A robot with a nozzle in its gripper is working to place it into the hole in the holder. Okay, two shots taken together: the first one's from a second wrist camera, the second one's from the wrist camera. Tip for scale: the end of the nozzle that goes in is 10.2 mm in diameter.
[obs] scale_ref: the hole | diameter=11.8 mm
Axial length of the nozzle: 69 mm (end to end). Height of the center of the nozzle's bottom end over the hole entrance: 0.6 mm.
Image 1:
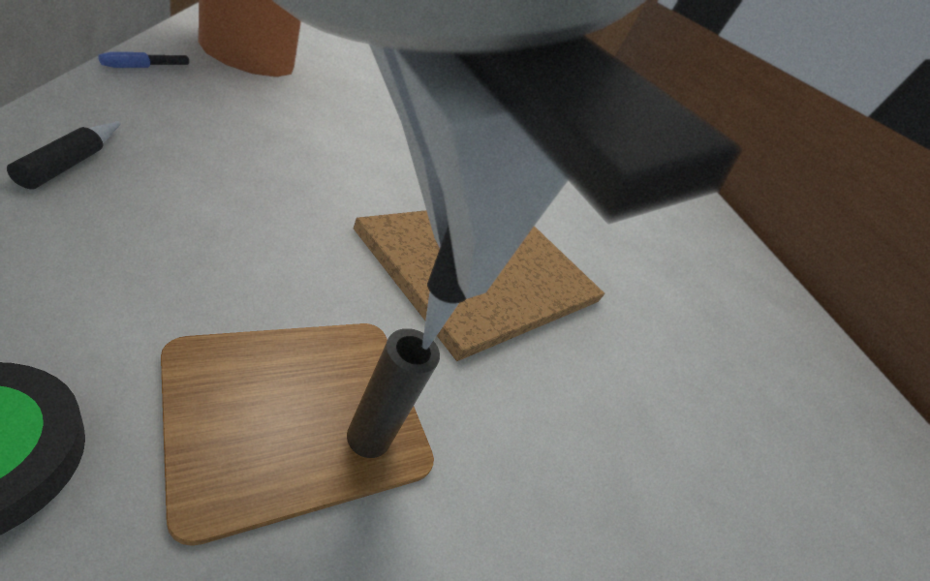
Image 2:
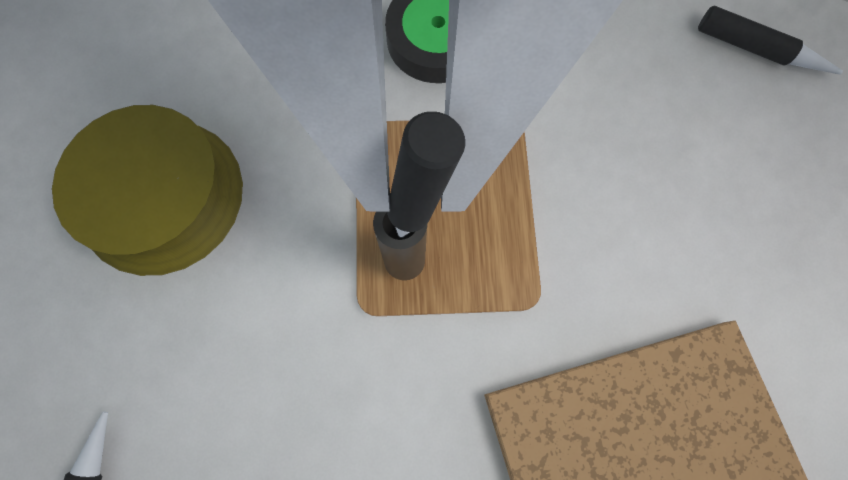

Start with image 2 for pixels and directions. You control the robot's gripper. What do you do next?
Tilt the nozzle's back end 7° left, pivoting on its tip. Move the nozzle 0.004 m to the far side. Then guide it straight in.
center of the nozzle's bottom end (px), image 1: x=425, y=347
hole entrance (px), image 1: x=413, y=349
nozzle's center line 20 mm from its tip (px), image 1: x=443, y=299
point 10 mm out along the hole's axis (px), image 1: x=424, y=330
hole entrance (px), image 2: x=400, y=222
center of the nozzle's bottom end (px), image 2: x=401, y=234
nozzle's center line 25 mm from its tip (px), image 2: x=409, y=209
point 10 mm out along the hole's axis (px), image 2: x=399, y=213
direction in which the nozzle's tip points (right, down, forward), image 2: [-0.12, 0.27, 0.95]
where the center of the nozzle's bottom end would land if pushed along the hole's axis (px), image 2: x=401, y=234
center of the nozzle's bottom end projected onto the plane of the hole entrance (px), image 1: x=424, y=348
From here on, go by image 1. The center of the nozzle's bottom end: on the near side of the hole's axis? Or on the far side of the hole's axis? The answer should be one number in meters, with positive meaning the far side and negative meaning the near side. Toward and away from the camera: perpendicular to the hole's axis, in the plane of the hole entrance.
+0.003
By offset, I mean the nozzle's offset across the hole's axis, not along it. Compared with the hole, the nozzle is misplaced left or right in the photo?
Right
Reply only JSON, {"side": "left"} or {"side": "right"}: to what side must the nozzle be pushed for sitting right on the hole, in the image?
{"side": "left"}
